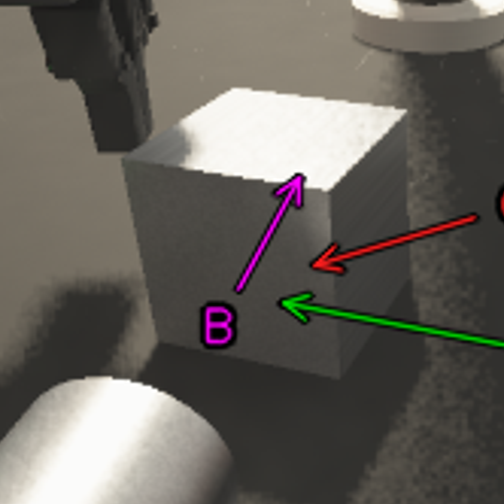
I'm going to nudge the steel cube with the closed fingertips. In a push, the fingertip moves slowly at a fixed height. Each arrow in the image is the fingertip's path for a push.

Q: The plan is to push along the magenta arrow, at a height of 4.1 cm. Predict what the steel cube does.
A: It slides, and turns counterclockwise by about 25° (seen from above).
